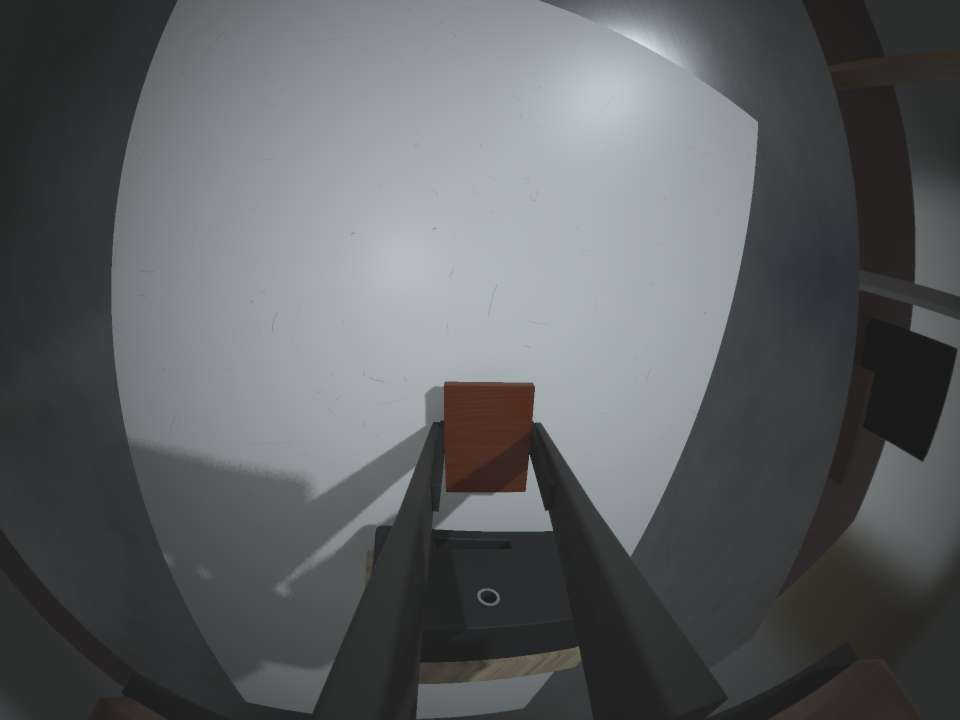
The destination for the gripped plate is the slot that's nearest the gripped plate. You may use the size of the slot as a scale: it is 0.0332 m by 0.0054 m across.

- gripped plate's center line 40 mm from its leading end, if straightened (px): (511, 400)
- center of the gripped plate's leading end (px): (485, 489)
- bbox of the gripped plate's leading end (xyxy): [445, 486, 525, 492]
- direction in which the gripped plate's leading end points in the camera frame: [-0.02, 0.96, 0.29]
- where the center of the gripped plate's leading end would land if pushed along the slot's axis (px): (472, 533)
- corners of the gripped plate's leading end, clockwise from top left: (446, 486), (524, 486), (525, 492), (445, 492)
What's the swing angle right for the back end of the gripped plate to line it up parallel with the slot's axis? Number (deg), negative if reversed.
11.1
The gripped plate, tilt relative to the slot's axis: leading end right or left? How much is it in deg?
right, 11.1 deg
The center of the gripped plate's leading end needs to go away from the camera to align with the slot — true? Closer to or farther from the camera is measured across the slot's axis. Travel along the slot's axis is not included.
no
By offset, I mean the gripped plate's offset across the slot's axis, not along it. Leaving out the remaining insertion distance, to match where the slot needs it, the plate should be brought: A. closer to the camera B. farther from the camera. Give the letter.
A
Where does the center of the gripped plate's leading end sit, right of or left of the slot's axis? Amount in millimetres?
left, 1.6 mm
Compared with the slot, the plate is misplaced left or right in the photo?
Left
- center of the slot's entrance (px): (473, 543)
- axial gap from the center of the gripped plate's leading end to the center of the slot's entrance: 24.8 mm
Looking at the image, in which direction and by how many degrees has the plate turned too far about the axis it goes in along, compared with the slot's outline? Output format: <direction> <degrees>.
clockwise 10.1
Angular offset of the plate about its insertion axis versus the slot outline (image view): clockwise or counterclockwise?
clockwise
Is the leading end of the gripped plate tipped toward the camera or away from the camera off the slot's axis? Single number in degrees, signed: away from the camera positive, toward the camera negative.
3.7
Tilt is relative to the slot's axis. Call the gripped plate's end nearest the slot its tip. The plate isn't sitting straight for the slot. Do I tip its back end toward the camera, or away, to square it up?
Away
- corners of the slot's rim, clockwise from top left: (434, 537), (508, 539), (511, 548), (435, 546)
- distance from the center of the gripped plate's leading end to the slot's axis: 6.4 mm
